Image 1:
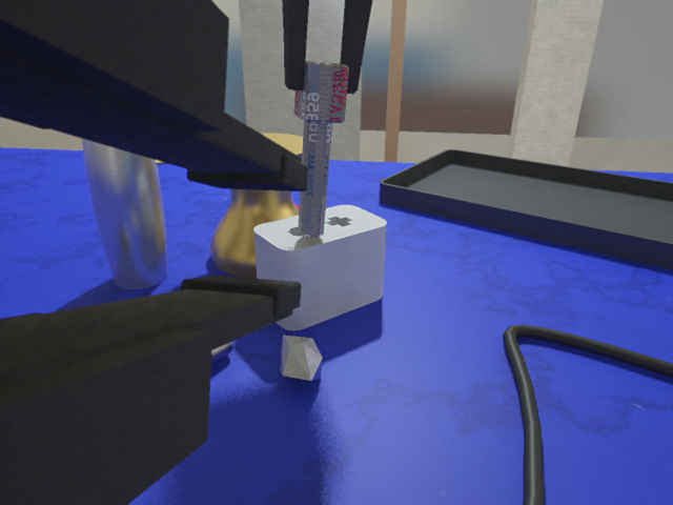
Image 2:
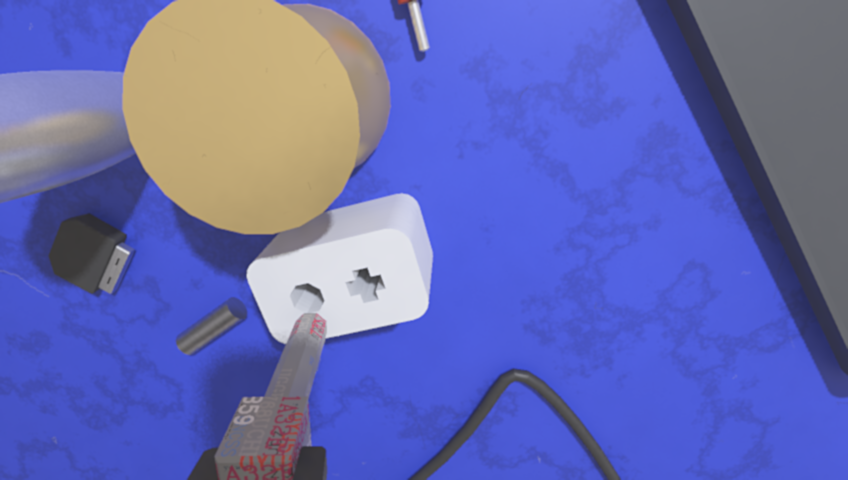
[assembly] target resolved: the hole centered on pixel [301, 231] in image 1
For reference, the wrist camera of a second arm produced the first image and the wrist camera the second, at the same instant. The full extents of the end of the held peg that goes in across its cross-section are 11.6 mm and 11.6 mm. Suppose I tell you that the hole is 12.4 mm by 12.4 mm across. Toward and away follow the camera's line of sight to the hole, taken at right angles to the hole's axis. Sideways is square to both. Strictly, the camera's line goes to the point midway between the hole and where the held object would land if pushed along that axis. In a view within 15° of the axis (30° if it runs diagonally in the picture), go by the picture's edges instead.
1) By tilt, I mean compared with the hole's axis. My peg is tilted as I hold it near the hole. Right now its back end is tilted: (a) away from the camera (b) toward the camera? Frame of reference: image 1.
a
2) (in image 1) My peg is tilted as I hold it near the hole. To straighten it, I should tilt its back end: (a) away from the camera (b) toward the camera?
b
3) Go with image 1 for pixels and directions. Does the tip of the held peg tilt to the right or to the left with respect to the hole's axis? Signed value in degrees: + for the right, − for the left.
-4
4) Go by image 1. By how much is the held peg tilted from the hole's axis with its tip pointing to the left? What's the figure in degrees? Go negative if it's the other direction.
+4
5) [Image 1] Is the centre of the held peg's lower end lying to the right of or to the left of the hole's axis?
Right
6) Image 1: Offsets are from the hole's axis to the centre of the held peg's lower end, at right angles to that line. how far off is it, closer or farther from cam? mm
closer, 9.5 mm
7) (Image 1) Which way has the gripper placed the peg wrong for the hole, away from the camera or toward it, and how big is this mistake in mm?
Toward the camera, 9.5 mm.
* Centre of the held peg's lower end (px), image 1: (310, 233)
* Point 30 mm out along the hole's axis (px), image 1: (300, 172)
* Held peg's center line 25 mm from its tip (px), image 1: (314, 181)
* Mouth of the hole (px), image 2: (307, 298)
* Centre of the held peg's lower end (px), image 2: (311, 326)
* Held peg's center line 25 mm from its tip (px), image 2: (298, 364)
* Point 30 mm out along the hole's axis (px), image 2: (281, 343)
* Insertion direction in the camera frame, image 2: [0.05, -0.37, 0.93]
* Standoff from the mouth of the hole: 0.0030 m
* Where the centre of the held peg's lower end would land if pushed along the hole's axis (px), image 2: (313, 322)
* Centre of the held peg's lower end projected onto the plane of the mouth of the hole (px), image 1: (310, 238)
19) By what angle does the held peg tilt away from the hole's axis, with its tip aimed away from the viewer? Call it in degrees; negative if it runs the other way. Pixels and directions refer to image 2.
+4
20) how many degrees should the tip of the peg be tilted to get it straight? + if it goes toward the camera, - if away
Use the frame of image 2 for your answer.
+4°
